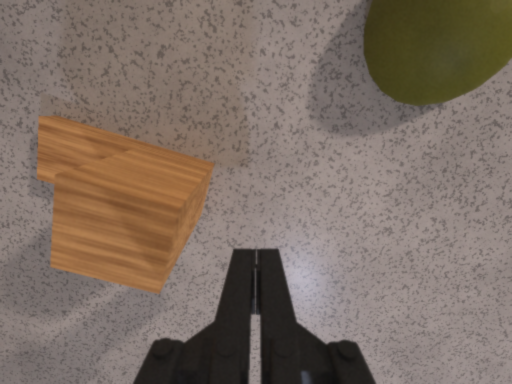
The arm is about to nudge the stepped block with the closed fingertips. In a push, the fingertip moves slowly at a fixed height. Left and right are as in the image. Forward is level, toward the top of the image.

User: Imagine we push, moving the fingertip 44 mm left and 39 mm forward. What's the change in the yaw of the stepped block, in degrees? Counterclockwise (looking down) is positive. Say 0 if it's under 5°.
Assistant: 19

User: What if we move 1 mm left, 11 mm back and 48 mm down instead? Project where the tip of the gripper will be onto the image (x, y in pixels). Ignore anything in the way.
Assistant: (254, 237)

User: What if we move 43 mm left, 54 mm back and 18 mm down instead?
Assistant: (181, 327)
